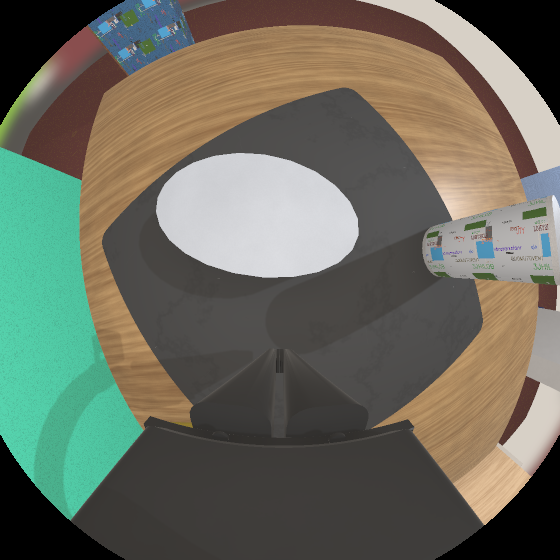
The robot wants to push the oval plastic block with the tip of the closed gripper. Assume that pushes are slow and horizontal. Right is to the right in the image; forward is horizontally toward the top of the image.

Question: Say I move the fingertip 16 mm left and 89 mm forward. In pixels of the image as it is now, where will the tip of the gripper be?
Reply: [255, 226]

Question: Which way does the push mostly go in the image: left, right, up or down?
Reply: up

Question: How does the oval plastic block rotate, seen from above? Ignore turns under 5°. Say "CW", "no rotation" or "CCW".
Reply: no rotation

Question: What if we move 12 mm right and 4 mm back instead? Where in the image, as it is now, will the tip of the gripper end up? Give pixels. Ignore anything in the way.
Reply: [296, 359]

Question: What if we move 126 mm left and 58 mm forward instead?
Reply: [128, 274]
